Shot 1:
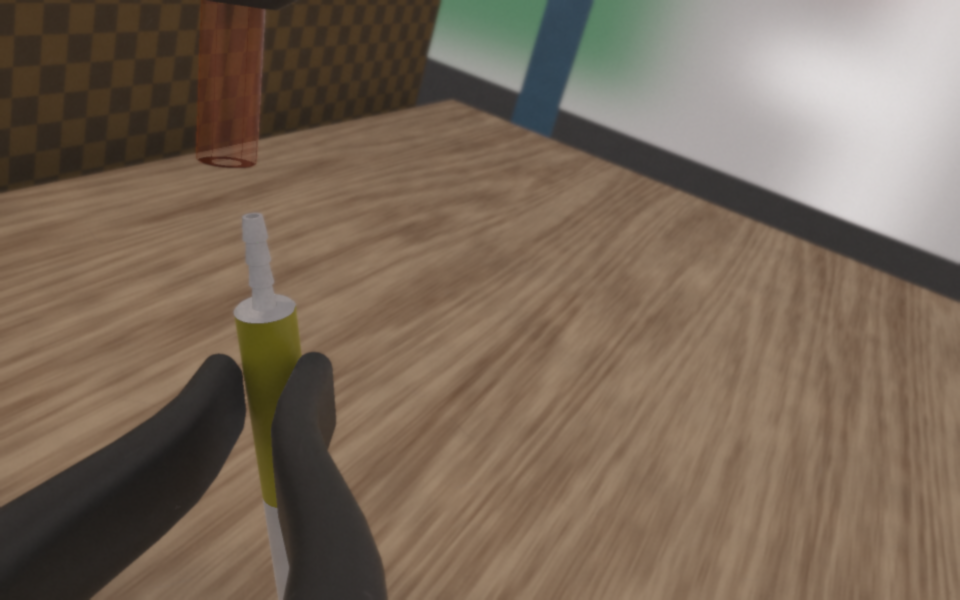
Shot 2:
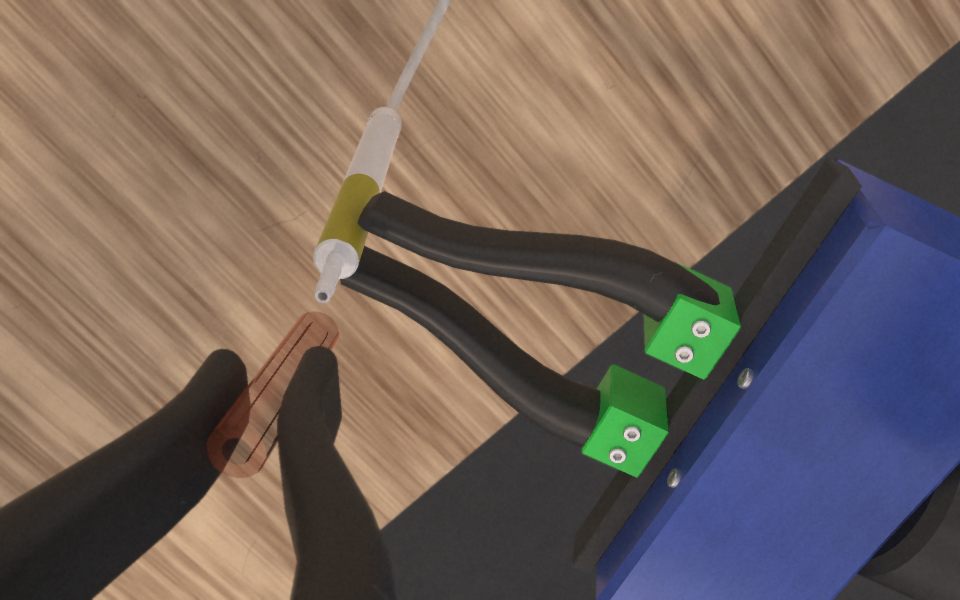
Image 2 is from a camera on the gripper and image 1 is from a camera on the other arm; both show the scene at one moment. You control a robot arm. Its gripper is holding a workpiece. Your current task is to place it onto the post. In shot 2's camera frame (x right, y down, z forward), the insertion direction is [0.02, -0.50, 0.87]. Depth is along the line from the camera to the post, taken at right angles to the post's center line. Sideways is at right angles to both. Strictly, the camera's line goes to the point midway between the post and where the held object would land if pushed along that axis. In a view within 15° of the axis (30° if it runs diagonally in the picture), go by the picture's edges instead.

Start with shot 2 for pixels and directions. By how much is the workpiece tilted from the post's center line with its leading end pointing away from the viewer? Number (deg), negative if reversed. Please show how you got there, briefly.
If it were straight, the workpiece would be seen about 35° from end-on
It's seen about 26° from end-on
Its back end leans 35 - 26 = 9° toward the viewer, so its leading end points away from the viewer
Answer: 9
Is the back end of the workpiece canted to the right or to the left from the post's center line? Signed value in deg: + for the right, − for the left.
-7
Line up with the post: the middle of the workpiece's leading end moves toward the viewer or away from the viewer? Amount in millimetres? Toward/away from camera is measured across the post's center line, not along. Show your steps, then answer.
Shot 2: leading end at [317, 331], post at [322, 296]
Shot 1: leading end at [226, 162], post at [252, 216]
Let g be the gap along the axis, d the offset away from shot 2's camera, and s the offset to the right in shot 2
s ≈ 1.4 mm
In shot 2 it looks 7.5 mm out along the axis: 0.53 g + 0.85 d - 0.01 s = 7.5
In shot 1 it looks 9.2 mm out along the axis: 0.94 g + 0.08 d - 0.33 s = 9.2
Solving: g = 10.1 mm, d = 2.6 mm
Answer: Toward, 2.6 mm
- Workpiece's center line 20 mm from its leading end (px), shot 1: [232, 36]
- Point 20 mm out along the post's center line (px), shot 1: [236, 99]
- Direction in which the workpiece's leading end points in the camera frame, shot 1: [-0.14, 0.94, 0.32]
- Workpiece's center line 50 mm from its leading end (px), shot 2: [238, 448]
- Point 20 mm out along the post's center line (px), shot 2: [304, 346]
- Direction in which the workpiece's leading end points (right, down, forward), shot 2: [0.07, -0.33, 0.94]
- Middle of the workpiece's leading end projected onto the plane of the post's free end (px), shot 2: [325, 307]
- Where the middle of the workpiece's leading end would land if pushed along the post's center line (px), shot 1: [235, 219]
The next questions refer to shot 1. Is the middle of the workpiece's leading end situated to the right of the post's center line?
No
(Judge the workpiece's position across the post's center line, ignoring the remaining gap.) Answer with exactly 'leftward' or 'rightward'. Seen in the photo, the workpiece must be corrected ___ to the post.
rightward
